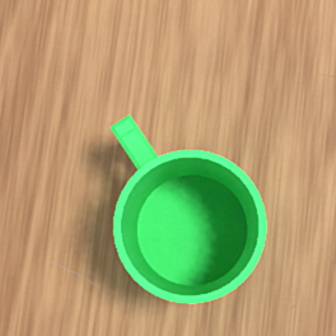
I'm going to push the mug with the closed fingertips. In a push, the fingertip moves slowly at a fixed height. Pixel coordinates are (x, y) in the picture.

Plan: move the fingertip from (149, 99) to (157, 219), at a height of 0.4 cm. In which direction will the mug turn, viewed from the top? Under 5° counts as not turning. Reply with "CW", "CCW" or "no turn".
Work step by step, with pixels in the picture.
In the picture, it goes mostly down.
The center of mass is at (185, 218).
The push's line passes left of the center of mass.
Pushing down, left of the center of mass, turns it counterclockwise.
Answer: CCW
